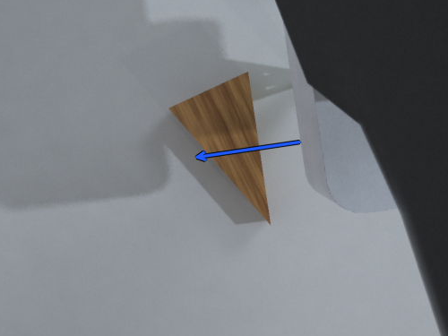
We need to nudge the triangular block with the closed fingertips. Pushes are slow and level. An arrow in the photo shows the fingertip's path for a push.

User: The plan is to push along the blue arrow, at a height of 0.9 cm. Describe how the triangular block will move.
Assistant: It slides, and turns clockwise by about 30° (seen from above).
